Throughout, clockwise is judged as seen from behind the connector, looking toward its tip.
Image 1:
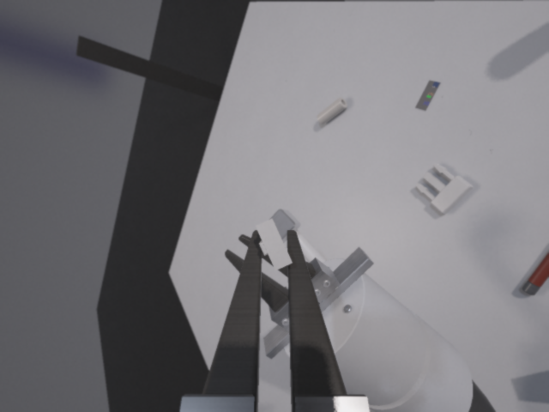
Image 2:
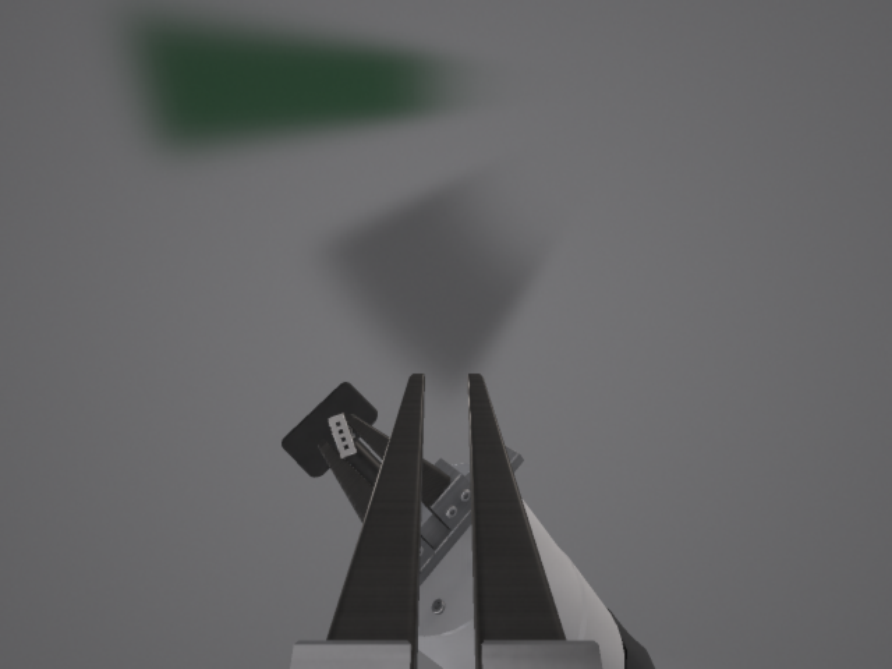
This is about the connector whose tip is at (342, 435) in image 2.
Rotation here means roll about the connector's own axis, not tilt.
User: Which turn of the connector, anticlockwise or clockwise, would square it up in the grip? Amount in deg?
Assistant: Clockwise, 24.5°
